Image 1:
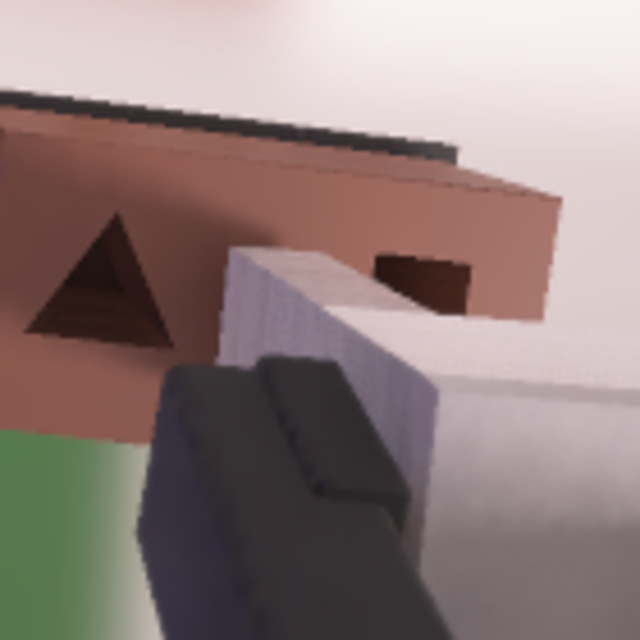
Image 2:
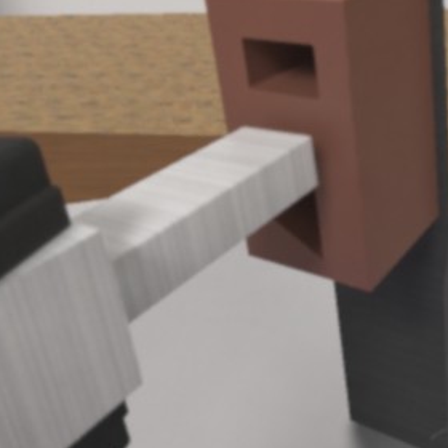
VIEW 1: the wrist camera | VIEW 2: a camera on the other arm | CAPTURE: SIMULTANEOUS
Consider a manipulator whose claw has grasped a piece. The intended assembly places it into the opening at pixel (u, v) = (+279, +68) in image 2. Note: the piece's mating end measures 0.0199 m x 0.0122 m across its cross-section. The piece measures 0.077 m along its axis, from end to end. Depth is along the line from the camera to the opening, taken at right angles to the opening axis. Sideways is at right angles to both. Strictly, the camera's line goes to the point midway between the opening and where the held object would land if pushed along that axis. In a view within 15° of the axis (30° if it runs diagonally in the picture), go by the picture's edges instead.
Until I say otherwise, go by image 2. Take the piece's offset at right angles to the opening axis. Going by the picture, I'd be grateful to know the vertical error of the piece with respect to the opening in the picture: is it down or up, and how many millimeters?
Down, 17.3 mm

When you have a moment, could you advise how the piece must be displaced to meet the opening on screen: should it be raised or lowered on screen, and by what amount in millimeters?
Raised, 17.3 mm

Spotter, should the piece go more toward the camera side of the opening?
Yes

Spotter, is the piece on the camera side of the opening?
No

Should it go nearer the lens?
Yes

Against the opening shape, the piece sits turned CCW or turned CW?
CCW
